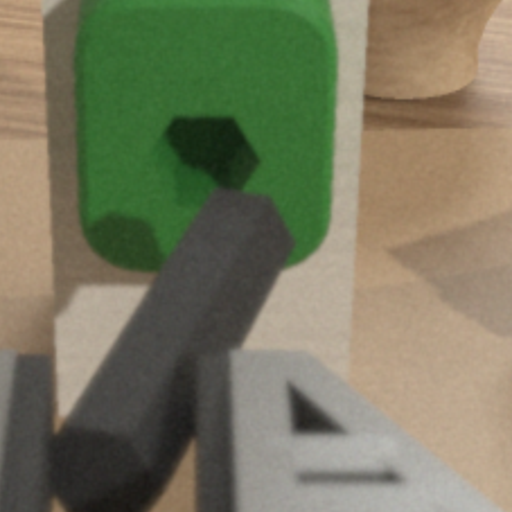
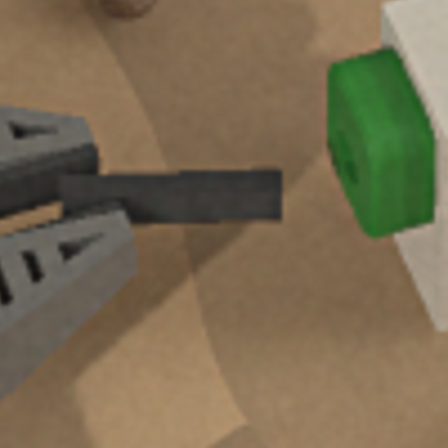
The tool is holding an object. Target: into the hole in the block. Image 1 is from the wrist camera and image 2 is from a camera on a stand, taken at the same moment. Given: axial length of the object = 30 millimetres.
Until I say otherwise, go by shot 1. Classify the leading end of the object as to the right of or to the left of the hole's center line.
Right
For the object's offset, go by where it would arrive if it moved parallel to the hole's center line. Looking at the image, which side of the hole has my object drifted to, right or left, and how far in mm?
Right, 2.6 mm
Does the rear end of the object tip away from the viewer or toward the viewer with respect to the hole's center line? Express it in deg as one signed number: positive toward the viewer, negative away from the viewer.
1
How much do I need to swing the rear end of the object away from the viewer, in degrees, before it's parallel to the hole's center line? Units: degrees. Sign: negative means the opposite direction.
1
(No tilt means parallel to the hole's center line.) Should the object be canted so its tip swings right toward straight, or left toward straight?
Left
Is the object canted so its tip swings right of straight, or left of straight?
Right
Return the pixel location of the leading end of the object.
(242,234)
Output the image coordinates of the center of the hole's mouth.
(203,161)
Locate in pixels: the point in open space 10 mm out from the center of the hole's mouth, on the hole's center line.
(204,227)
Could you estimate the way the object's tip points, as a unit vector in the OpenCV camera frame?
[0.29, -0.49, 0.82]
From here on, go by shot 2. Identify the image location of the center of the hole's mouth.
(347,158)
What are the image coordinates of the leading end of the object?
(281,194)
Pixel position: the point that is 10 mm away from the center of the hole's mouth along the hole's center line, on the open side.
(279,178)
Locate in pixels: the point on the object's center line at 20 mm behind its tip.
(136,199)
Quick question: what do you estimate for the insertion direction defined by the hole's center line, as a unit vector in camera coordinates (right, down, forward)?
[0.93, -0.28, 0.23]
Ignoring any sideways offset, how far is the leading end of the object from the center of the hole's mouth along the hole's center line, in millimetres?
10.7 mm
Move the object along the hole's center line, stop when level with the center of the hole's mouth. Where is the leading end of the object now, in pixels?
(354,173)
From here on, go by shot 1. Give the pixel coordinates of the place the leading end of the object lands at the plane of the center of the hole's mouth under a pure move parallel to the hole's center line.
(238,163)
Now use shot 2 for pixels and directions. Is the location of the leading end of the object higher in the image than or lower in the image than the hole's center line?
Lower
